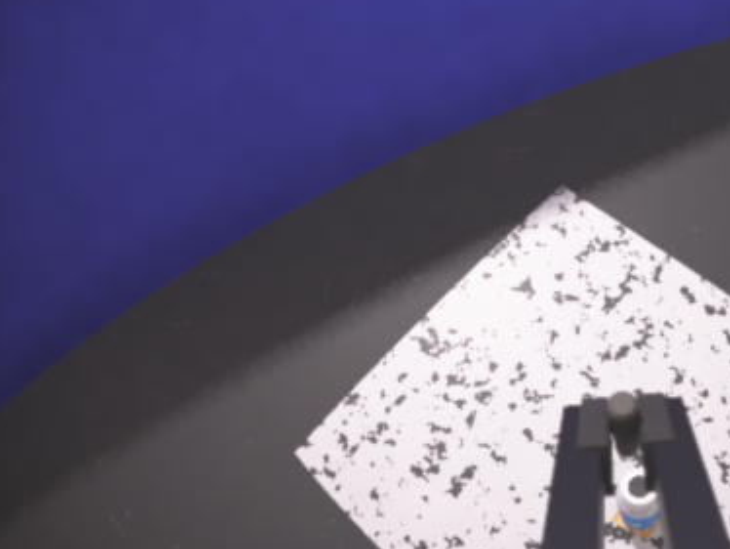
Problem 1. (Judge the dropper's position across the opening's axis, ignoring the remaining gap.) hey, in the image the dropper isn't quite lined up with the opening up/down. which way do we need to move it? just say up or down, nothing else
down

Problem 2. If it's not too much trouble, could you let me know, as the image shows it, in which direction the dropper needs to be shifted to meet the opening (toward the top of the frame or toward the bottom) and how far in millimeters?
Toward the bottom of the frame, 2.4 mm

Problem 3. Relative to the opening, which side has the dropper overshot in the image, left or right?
Left
